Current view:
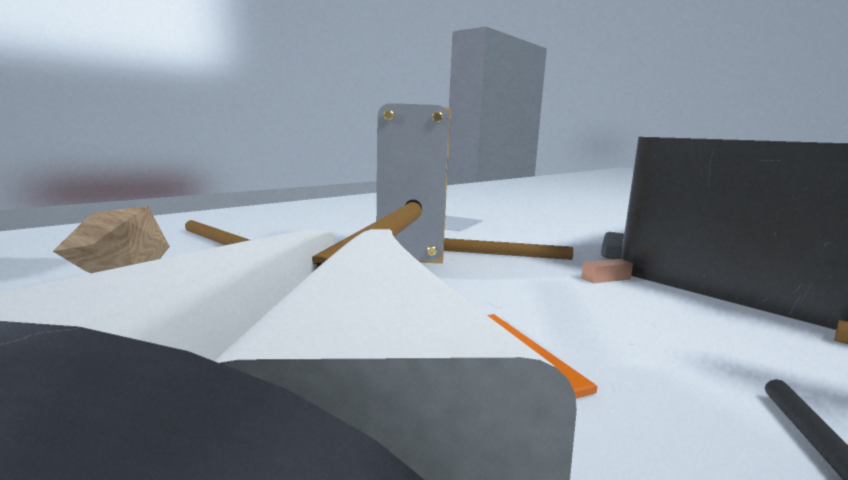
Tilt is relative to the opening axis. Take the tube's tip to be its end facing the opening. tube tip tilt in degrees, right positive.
7
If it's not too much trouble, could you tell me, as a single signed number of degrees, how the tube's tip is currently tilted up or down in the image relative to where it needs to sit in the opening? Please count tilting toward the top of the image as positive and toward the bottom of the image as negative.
-2°
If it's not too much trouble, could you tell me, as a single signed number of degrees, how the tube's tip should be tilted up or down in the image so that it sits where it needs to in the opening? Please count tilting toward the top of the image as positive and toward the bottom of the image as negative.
+2°
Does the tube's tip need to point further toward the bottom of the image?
No
